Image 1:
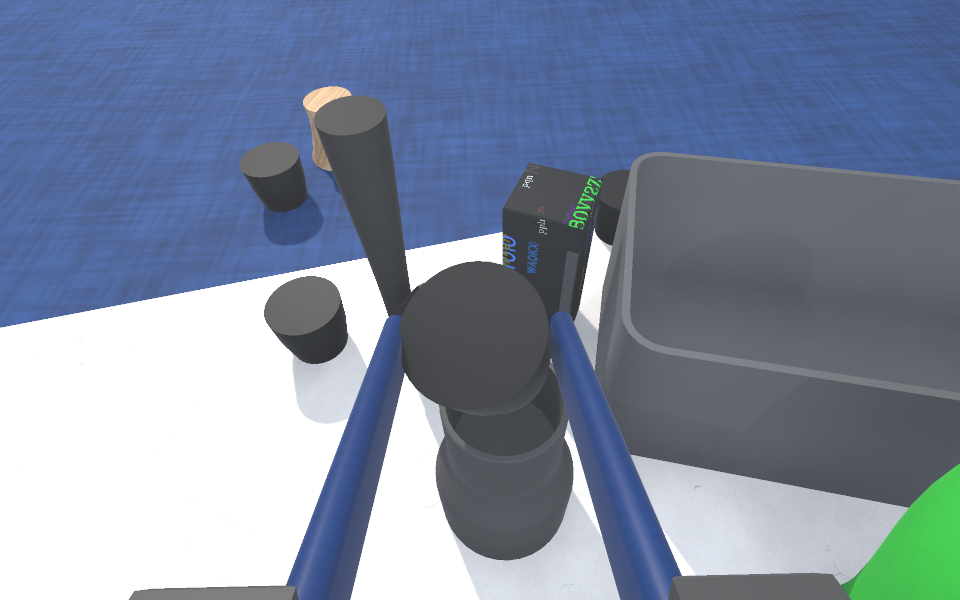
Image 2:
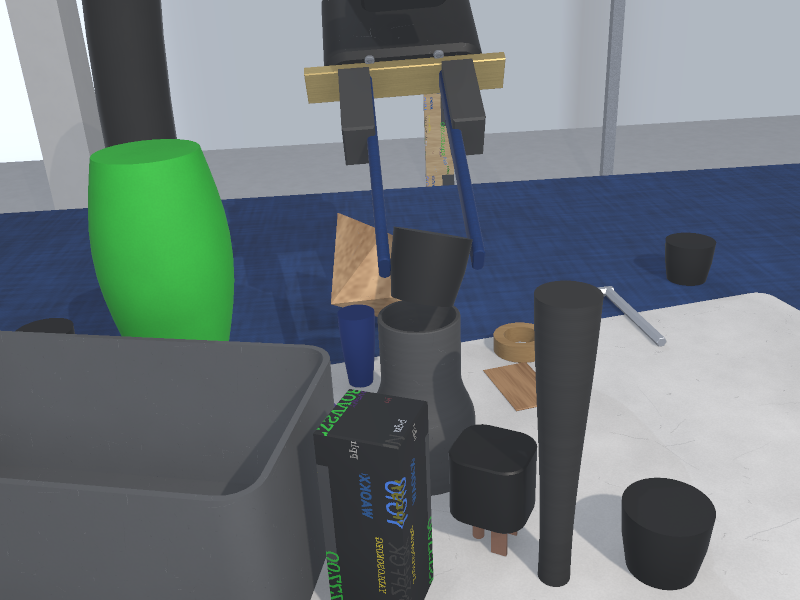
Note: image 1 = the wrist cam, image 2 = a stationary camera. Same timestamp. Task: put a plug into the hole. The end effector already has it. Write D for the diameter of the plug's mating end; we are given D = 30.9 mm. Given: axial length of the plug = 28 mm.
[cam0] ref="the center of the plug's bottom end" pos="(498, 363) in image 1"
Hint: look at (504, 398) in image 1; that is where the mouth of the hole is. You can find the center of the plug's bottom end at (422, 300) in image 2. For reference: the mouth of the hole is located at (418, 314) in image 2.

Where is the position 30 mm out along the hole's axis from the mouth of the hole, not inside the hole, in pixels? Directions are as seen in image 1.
(504, 334)
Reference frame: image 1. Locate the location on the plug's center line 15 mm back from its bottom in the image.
(485, 348)
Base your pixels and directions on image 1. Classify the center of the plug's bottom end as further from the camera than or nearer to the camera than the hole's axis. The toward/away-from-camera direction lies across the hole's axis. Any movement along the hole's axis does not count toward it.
Further
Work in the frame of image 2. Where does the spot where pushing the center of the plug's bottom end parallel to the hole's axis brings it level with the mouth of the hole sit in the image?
(422, 320)
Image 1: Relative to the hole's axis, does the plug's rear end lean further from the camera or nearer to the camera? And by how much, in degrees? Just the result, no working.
17 degrees nearer
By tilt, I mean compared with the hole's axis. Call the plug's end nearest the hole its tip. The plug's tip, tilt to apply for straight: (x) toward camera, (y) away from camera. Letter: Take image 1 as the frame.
x
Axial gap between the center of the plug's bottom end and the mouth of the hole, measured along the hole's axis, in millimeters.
9.0 mm
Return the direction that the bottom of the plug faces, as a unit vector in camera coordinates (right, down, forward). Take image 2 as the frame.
[-0.16, 0.98, 0.12]
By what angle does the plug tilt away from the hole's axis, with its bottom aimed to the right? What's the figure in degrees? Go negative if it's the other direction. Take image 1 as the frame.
+12
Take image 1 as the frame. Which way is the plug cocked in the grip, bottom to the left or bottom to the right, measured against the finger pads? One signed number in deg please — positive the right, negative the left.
+14
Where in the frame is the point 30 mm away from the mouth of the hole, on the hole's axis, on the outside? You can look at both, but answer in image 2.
(416, 248)
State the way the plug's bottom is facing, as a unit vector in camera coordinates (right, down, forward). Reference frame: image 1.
[0.24, 0.35, 0.90]
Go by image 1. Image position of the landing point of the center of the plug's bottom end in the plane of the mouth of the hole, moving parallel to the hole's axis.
(498, 380)
